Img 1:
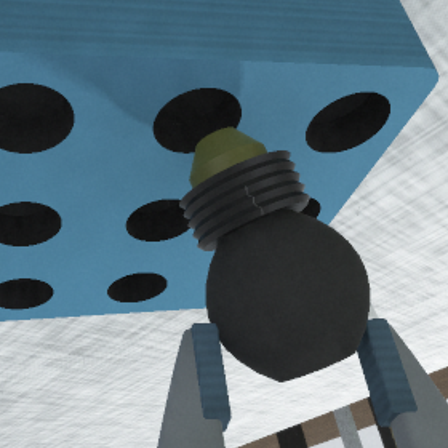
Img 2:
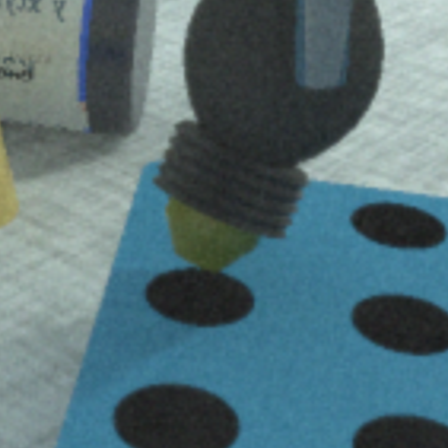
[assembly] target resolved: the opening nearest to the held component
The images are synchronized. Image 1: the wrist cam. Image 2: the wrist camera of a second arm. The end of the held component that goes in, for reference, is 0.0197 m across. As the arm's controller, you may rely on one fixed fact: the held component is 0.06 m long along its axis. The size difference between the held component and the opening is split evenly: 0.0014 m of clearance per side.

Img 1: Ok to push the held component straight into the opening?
No. Tilt the held component's tail end 8° to the left and 22° toward the viewer, pivoting on its tip. Move the held component 3.2 mm to the left. Then guide it straight in.

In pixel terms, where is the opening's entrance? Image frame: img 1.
[197, 122]

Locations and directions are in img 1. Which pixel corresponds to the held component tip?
[215, 138]

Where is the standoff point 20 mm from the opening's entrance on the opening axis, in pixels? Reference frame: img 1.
[214, 186]

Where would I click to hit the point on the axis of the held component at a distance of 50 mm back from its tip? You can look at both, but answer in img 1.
[299, 328]

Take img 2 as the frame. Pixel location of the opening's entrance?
[199, 296]

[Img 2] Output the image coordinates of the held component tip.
[197, 260]

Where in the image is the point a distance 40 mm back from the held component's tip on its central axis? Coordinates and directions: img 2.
[279, 67]

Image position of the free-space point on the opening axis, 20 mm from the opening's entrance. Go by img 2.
[209, 207]

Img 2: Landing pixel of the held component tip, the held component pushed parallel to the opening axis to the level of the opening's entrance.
[194, 288]

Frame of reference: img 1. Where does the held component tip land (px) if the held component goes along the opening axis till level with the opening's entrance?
[209, 118]

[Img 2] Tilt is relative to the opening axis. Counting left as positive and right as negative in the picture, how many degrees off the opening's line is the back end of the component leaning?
-16°

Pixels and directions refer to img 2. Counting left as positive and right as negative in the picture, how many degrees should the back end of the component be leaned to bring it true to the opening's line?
16°

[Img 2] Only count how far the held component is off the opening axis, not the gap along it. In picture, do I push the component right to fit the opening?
Yes
